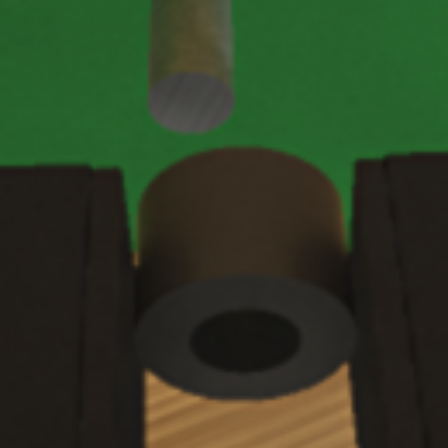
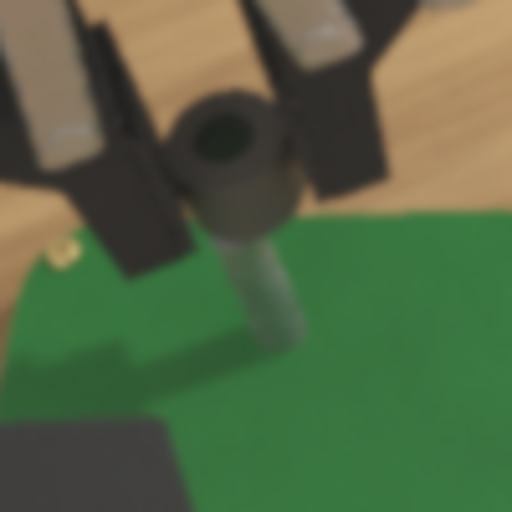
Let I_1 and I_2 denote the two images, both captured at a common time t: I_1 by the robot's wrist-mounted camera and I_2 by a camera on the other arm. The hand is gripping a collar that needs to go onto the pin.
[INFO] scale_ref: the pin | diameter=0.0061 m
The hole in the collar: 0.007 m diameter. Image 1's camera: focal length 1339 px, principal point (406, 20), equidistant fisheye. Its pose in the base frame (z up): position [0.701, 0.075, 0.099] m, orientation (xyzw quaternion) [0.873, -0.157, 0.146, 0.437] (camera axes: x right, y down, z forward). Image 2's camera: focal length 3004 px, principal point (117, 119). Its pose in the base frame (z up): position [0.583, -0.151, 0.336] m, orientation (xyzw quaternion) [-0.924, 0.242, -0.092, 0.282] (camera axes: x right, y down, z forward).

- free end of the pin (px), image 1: (190, 103)
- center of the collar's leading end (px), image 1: (240, 213)
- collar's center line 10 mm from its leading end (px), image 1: (245, 334)
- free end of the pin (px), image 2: (234, 227)
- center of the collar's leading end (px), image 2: (247, 193)
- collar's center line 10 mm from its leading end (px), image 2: (224, 141)
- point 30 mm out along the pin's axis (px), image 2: (163, 72)
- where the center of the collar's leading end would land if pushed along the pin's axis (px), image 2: (265, 233)
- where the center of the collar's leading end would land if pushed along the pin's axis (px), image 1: (236, 126)
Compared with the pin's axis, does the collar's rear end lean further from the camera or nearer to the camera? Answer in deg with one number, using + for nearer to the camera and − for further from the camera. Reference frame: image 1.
0
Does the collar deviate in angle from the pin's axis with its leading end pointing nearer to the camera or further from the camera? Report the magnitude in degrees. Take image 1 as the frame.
0 deg
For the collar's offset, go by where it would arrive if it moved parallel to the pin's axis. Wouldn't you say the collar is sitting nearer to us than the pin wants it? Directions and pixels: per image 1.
No
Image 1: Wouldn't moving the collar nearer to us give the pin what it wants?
Yes
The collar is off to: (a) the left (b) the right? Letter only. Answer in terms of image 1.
b
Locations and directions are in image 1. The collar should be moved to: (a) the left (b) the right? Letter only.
a
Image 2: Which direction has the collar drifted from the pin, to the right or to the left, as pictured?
It has drifted to the right.
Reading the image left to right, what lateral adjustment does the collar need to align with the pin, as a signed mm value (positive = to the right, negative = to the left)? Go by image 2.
-3 mm
